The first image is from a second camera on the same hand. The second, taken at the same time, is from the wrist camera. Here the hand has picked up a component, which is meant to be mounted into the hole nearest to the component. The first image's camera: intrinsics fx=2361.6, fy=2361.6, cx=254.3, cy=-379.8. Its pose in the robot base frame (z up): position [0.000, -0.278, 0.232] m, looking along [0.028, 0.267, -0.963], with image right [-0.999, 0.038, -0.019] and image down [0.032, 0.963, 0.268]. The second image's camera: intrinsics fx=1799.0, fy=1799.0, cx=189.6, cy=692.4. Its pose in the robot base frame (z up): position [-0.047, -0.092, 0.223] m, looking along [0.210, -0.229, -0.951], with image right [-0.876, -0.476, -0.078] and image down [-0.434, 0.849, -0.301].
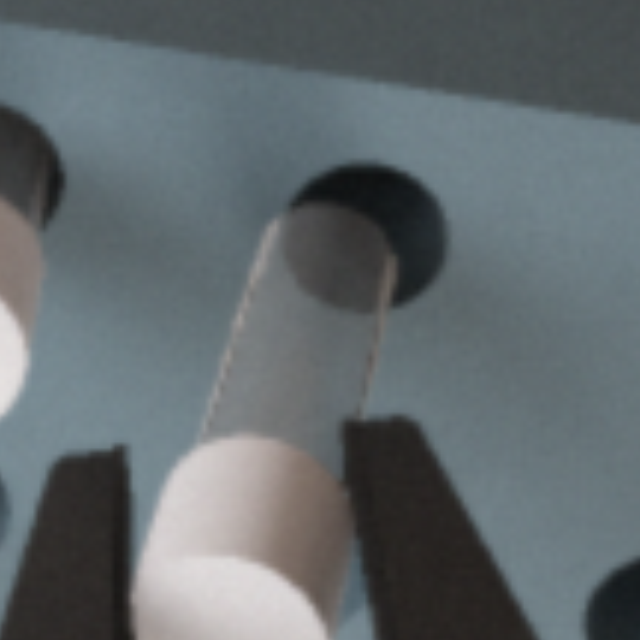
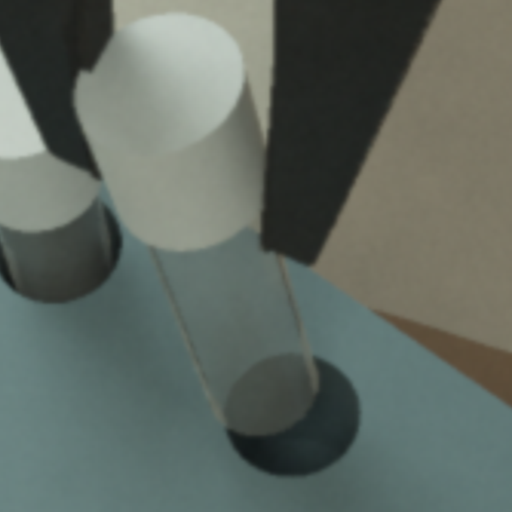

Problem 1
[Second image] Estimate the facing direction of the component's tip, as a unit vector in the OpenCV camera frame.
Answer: [0.21, 0.36, 0.91]
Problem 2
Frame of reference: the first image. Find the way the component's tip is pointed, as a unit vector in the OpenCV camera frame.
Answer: [0.17, -0.27, 0.95]
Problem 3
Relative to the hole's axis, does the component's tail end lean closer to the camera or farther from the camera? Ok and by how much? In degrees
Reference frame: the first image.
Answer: 0°
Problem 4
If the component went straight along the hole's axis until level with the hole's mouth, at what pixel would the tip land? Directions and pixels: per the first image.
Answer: (328,241)
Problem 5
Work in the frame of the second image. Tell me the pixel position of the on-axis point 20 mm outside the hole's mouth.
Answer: (287,324)
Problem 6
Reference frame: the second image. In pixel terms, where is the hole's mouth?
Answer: (292,414)
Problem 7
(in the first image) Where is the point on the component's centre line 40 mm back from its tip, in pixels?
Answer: (249,551)
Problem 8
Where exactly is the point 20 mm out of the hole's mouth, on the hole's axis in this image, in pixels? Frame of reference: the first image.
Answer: (371,366)
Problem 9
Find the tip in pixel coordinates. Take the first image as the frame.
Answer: (328,258)
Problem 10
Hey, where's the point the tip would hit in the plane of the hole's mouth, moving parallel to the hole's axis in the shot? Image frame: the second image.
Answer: (265,403)
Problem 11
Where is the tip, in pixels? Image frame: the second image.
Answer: (264,391)
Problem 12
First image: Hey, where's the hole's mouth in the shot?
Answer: (364,238)
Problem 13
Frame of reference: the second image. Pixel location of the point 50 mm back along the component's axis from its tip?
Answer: (158,83)
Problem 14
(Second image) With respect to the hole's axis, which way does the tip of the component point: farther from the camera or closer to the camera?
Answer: closer
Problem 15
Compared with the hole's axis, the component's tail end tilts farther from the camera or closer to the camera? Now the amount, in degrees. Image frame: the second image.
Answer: farther, 4°
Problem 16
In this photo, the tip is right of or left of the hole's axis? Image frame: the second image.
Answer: left
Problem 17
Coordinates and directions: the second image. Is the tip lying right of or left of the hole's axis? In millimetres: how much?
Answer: left, 2.9 mm
